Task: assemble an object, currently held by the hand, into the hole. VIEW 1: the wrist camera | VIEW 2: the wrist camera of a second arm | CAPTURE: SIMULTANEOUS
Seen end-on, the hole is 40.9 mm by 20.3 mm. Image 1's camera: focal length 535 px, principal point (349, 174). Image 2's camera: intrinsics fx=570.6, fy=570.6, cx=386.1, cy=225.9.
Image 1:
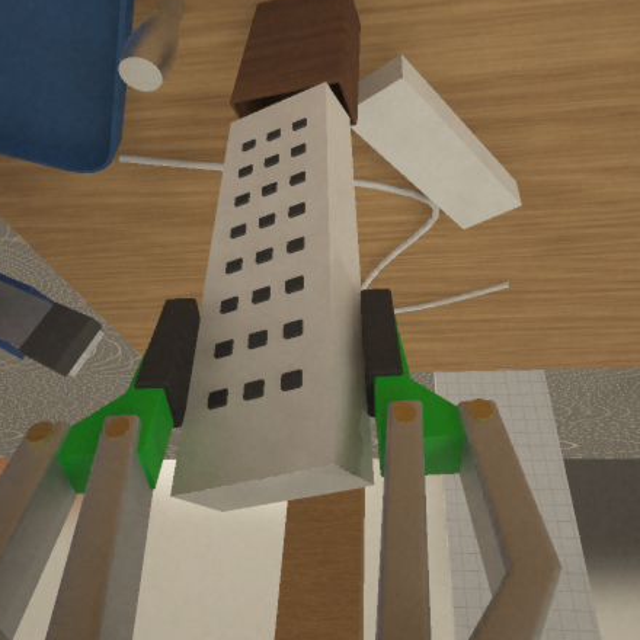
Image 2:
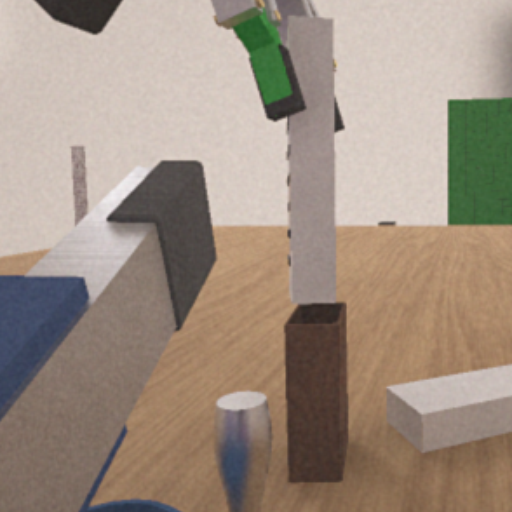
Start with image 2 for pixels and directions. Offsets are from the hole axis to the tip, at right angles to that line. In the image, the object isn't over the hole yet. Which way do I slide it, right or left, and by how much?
Right, 2.7 mm
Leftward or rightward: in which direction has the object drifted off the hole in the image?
Leftward
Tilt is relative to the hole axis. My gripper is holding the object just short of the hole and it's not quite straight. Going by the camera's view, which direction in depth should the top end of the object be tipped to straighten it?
Toward the camera
